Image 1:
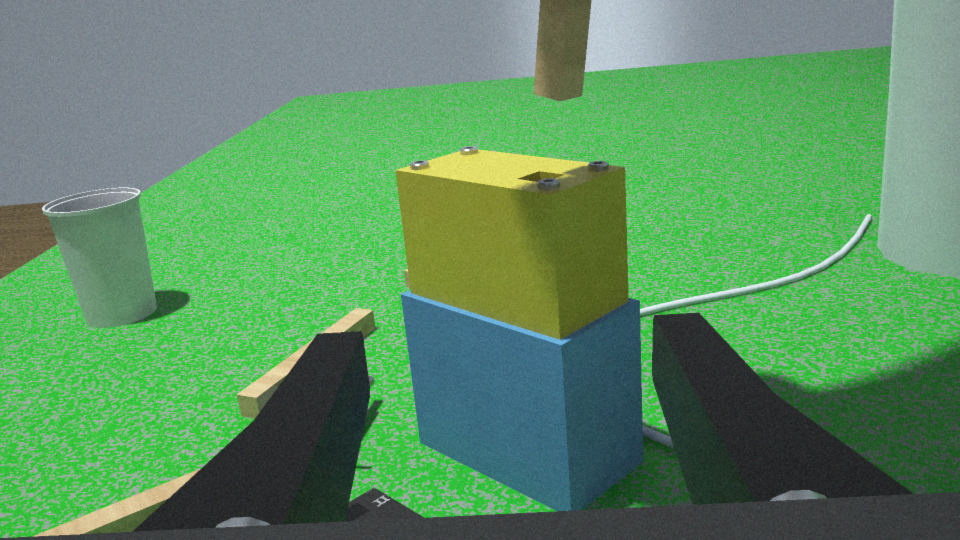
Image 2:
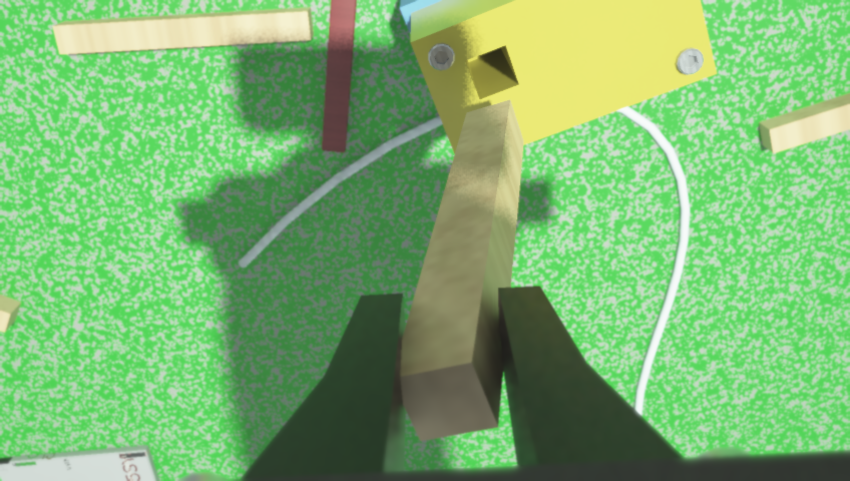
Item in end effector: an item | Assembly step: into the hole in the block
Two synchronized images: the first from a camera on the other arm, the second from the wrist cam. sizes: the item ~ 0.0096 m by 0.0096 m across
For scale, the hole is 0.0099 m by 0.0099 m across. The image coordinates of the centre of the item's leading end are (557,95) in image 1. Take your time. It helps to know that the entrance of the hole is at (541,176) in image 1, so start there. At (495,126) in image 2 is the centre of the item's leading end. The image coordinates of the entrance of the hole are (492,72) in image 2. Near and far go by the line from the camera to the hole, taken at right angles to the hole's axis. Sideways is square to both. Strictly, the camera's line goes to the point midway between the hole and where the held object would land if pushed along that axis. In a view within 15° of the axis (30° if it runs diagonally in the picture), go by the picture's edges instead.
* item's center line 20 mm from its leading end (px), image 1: (564,20)
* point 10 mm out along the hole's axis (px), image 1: (538,142)
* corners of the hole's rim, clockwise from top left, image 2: (465,60), (505,45), (519,84), (479,99)
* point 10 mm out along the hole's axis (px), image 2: (496,83)
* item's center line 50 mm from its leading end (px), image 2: (474,242)
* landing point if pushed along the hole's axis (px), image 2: (486,98)
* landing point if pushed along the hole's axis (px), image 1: (562,173)

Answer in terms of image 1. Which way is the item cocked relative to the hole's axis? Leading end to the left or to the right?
left

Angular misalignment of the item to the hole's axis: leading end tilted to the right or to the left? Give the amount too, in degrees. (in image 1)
left, 8°

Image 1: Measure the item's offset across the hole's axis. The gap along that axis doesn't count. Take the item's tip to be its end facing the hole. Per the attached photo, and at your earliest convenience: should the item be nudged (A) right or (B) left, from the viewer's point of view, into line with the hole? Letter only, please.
B

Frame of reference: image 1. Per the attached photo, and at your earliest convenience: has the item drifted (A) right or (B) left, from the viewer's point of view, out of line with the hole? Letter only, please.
A

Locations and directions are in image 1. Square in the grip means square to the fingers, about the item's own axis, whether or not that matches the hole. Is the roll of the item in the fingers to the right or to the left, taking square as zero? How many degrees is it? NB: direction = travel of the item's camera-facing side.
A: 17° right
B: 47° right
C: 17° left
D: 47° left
A

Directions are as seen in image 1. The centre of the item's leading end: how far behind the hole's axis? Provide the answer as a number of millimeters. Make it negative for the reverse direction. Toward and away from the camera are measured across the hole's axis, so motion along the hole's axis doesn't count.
1.8

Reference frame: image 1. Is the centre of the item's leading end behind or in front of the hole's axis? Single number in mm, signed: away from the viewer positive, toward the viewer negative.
1.8

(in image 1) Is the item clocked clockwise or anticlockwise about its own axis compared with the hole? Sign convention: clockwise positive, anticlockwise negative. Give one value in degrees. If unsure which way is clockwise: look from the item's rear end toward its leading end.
1

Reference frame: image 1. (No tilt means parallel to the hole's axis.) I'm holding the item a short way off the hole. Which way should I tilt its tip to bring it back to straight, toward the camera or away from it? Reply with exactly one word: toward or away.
toward

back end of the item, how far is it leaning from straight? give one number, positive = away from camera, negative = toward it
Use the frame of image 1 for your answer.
-6°

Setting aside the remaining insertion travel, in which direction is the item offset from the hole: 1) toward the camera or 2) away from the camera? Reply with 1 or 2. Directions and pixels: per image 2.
2
